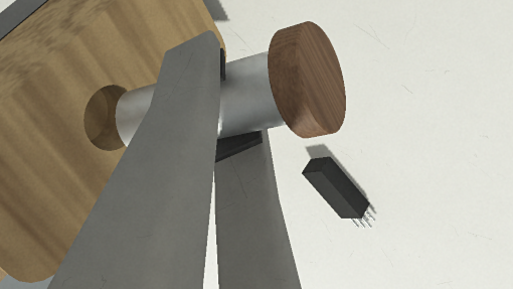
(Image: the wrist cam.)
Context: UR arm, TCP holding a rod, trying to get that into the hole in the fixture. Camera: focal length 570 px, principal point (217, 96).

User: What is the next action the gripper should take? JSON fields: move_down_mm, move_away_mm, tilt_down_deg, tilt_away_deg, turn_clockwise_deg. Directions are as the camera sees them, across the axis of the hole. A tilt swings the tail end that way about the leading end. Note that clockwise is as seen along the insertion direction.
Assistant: {"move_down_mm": 0.0, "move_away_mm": 0.1, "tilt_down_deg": 18, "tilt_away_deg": -10, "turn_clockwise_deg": 0}
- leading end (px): (138, 122)
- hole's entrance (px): (112, 117)
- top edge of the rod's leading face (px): (136, 90)
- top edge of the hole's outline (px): (118, 85)
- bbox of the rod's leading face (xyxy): [115, 90, 159, 154]
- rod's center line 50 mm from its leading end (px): (299, 82)
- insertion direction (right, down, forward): [-0.71, -0.07, 0.70]
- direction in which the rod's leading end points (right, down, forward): [-0.83, 0.21, 0.52]
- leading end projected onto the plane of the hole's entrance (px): (112, 117)
